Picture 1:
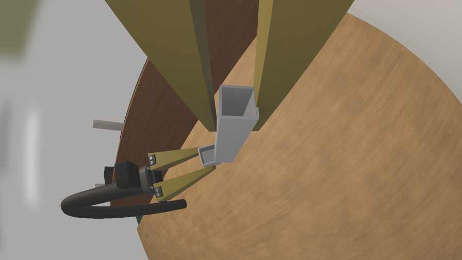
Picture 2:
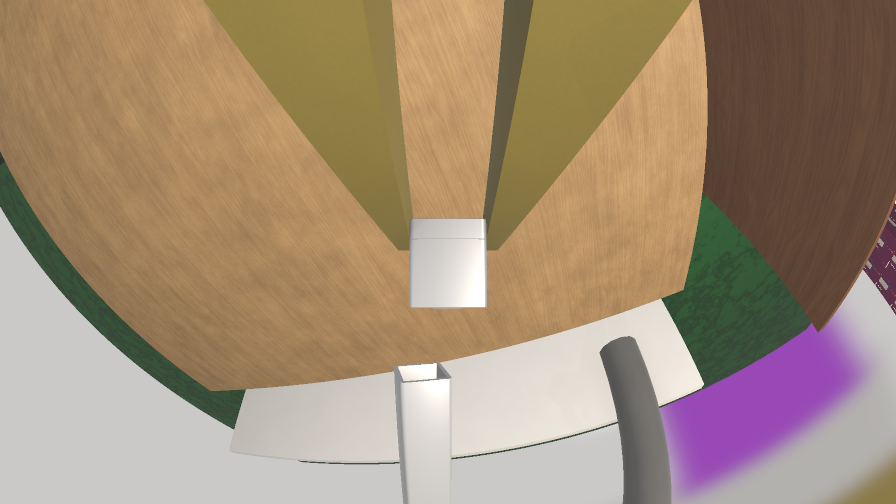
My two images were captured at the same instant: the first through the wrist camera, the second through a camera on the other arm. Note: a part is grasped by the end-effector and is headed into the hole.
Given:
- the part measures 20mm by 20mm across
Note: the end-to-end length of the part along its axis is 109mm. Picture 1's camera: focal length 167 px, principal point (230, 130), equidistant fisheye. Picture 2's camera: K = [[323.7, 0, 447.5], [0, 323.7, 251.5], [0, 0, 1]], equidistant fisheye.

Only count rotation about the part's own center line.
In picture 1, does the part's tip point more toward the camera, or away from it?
away

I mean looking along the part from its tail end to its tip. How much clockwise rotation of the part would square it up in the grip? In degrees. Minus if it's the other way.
0.1
